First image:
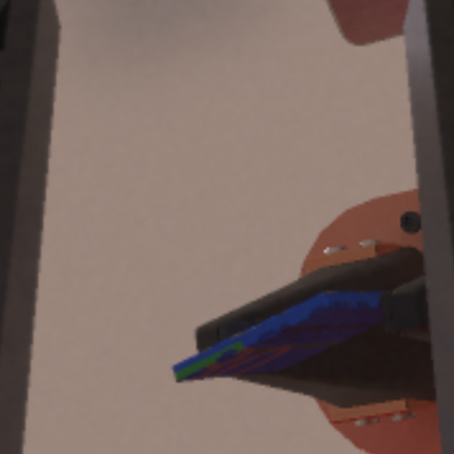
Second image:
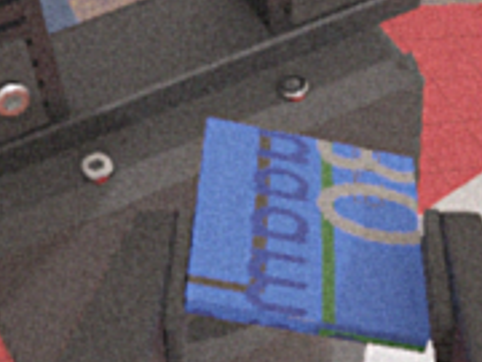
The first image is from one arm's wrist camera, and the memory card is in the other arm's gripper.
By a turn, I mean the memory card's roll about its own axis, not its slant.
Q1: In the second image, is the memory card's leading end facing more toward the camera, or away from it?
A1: away
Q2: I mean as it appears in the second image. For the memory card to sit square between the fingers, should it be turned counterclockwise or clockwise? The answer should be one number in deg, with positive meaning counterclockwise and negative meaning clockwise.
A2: 13.0
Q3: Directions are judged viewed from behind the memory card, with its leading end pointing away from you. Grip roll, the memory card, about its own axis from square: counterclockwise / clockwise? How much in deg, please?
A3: 13.0° clockwise
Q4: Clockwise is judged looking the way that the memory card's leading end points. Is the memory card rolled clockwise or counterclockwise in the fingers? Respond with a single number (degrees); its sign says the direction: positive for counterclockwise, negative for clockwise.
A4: -13.0
